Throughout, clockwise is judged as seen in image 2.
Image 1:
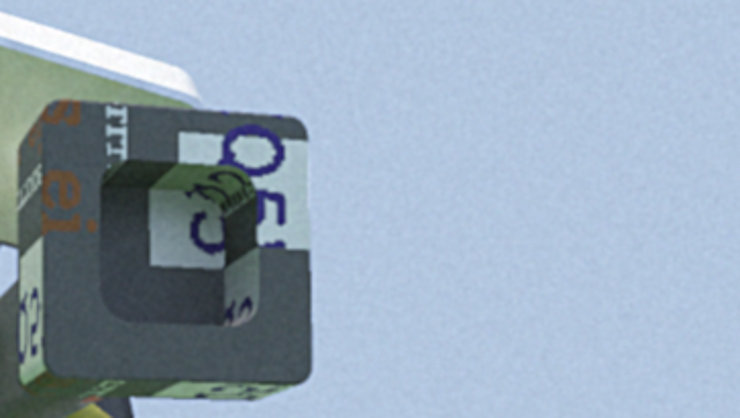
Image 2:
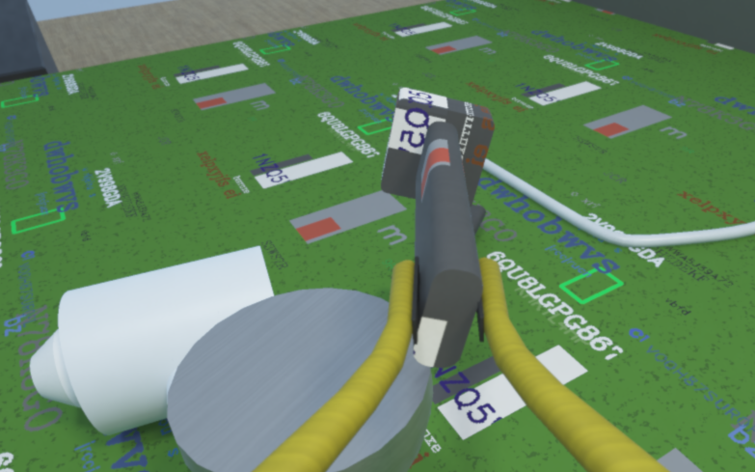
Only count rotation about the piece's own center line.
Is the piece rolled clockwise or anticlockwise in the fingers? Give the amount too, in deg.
clockwise, 16 degrees

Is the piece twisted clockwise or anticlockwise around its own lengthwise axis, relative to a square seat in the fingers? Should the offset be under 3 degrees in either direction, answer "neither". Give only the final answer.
clockwise
